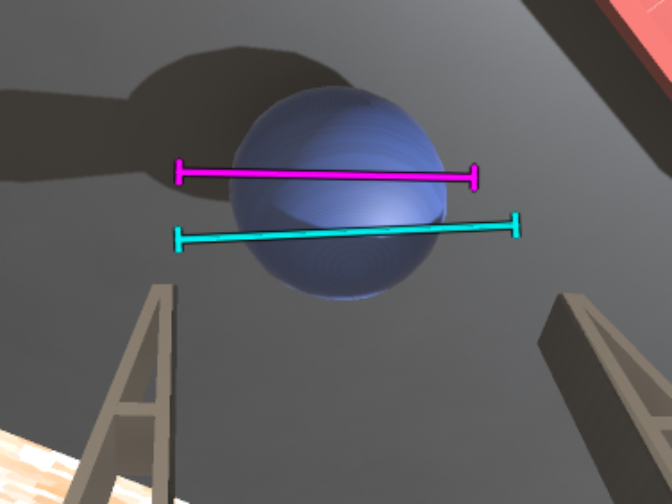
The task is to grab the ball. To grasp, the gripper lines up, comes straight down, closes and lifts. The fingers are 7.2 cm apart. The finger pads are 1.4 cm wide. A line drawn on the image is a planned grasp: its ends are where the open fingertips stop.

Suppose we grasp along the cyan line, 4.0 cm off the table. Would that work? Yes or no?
Yes
